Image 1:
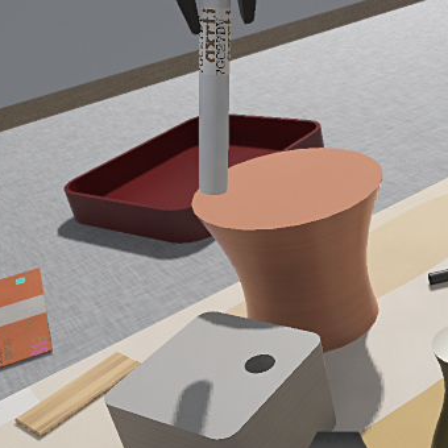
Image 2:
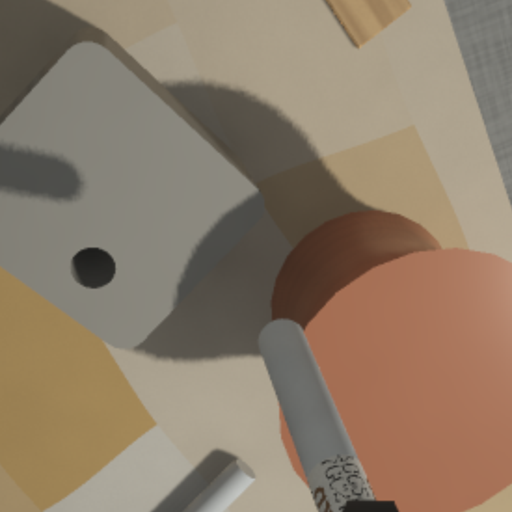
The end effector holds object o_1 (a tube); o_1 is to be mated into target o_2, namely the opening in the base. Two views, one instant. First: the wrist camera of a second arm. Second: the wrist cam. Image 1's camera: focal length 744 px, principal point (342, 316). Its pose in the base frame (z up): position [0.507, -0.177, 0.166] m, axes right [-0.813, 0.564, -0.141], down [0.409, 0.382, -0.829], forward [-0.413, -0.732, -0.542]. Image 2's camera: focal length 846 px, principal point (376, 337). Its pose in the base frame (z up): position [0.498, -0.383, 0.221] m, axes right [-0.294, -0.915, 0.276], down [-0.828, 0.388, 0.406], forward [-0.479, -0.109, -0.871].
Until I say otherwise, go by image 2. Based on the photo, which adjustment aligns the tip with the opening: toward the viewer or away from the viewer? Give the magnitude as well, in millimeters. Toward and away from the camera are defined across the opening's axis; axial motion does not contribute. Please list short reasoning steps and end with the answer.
Image 2: tip at (279, 335), opening at (93, 268)
Image 1: tip at (213, 191), opening at (259, 363)
Let g be the gap along the axis, d the offset away from image 2's camera, and s the offset to the right in image 2
s ≈ 33.5 mm
In image 2 it looks 10.3 mm out along the axis: 0.33 g + 0.91 d - 0.24 s = 10.3
In image 1 it looks 55.4 mm out along the axis: 0.82 g + 0.08 d + 0.57 s = 55.4
Solving: g = 43.9 mm, d = 4.2 mm
So: Toward, 4.2 mm

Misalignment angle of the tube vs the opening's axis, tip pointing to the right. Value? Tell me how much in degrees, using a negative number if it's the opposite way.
-2

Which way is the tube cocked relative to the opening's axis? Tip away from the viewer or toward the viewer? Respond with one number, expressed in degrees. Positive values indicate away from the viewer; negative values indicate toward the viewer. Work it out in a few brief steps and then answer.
If it were straight, the tube would be seen about 26° from end-on
It's seen about 41° from end-on
Its rear end leans 41 - 26 = 15° away from the viewer, so its tip points toward the viewer
So: -15
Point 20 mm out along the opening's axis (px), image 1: (245, 309)
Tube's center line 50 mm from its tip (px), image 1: (214, 18)
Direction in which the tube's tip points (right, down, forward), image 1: [-0.08, 0.90, 0.43]
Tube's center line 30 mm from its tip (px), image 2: (325, 450)
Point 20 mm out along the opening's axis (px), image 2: (91, 301)
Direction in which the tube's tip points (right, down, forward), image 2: [-0.32, -0.61, 0.72]
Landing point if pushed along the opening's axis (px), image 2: (245, 258)
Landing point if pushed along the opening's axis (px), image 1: (243, 309)

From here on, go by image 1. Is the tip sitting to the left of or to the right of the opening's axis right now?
Left

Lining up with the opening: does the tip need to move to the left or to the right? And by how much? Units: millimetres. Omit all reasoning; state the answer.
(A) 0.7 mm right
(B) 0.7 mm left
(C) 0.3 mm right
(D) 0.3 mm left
A
